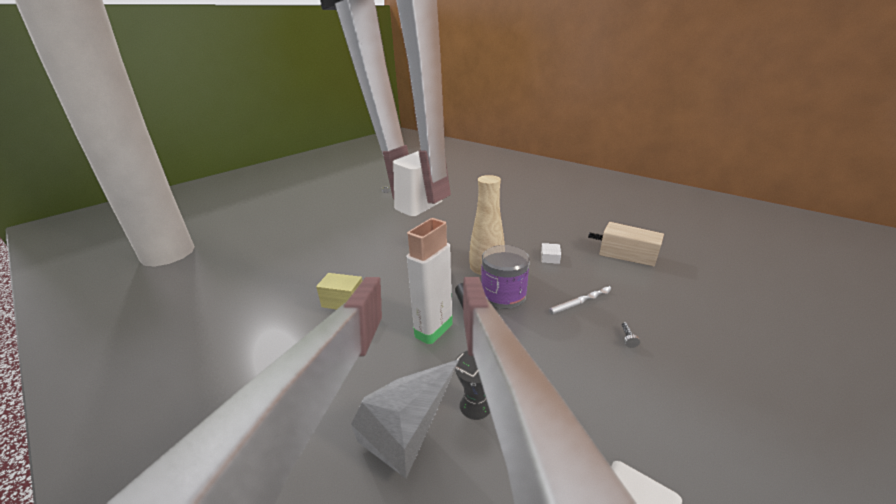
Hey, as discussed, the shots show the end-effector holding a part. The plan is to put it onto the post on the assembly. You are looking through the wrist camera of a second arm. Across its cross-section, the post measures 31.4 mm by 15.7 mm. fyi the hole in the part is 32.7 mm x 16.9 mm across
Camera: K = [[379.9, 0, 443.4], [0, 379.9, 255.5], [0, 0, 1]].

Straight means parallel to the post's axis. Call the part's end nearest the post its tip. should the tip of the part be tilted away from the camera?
no
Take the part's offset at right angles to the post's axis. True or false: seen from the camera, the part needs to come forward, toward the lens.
False
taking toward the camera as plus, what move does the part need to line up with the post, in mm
-5 mm
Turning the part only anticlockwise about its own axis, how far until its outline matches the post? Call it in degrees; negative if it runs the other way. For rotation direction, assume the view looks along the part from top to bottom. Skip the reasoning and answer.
1
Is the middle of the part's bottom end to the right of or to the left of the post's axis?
left
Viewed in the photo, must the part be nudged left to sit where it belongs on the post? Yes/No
No
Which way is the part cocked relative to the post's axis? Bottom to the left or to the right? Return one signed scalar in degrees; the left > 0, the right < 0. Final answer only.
5
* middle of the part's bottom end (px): (419, 204)
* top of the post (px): (427, 227)
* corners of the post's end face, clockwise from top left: (406, 233), (431, 217), (447, 222), (422, 238)
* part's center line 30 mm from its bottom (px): (419, 164)
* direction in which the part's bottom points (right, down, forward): [-0.05, 0.82, 0.58]
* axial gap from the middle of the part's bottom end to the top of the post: 22 mm
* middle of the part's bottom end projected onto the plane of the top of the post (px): (421, 230)
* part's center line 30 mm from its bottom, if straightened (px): (416, 163)
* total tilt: 6°
